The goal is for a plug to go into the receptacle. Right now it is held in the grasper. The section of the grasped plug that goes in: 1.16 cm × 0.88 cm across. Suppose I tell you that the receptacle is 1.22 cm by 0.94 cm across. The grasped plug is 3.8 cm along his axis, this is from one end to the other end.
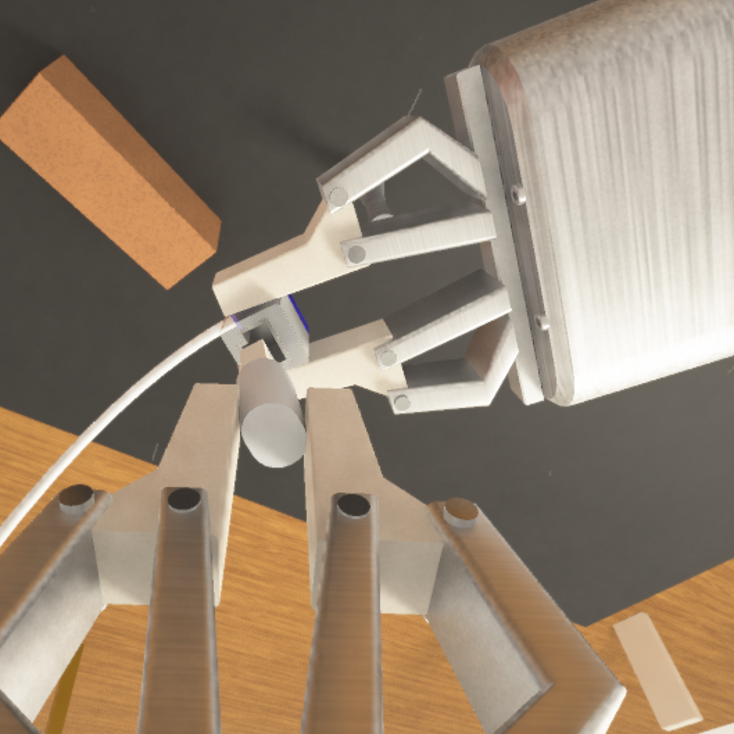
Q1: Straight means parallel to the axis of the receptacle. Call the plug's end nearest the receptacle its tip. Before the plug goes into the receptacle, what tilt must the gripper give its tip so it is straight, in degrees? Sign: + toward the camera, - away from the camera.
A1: +6°
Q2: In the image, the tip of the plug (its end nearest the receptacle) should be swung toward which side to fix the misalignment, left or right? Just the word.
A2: right
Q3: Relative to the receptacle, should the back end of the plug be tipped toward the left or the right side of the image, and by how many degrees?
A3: Toward the left side, 8 degrees
